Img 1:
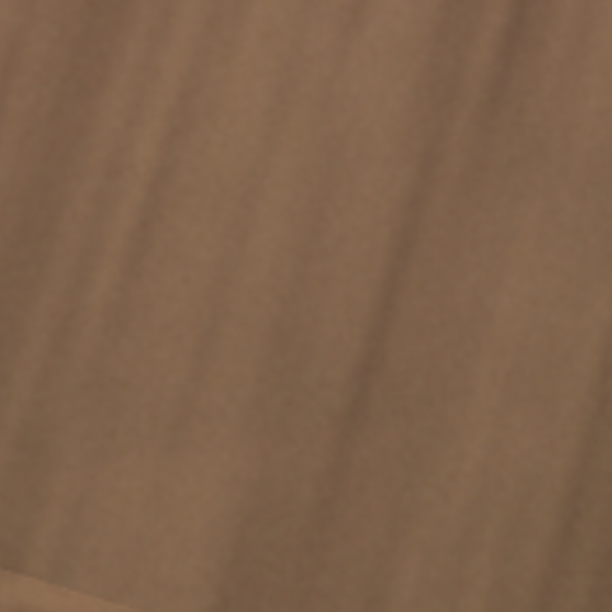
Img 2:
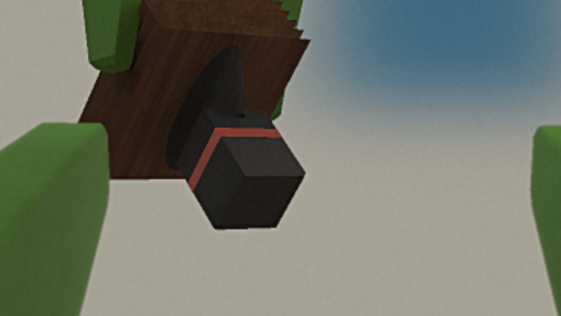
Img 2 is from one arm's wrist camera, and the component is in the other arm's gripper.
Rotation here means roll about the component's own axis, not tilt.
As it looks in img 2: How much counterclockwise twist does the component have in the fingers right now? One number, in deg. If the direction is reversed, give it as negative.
16
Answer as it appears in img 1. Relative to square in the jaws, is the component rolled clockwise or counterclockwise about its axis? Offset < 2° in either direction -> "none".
clockwise
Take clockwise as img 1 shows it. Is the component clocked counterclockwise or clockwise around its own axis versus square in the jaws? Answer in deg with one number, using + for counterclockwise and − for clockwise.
-16
